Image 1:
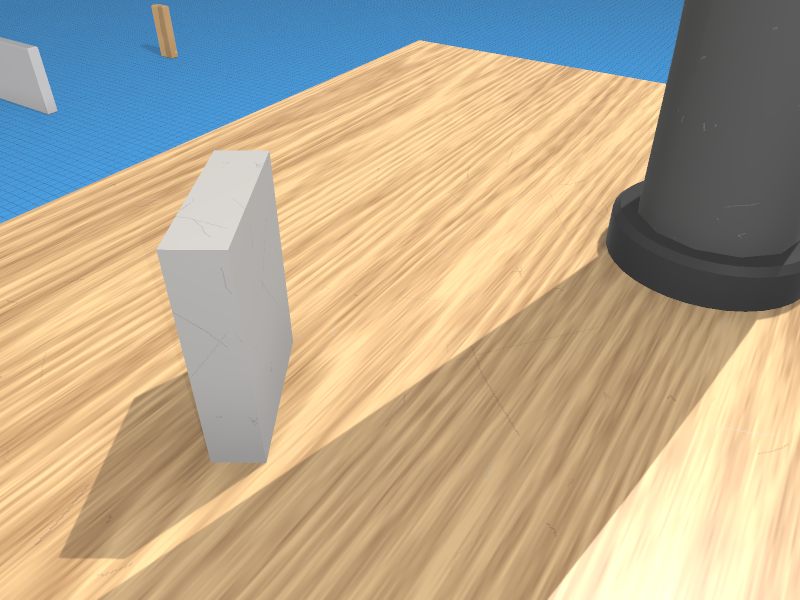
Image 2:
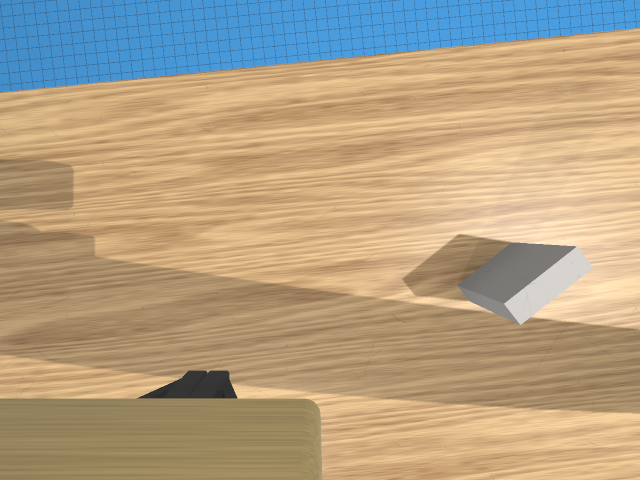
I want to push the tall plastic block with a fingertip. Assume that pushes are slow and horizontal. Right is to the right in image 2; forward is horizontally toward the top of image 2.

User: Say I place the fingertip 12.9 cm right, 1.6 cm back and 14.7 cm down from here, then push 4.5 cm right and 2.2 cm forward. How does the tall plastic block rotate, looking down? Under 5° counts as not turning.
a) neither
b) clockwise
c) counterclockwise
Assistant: c
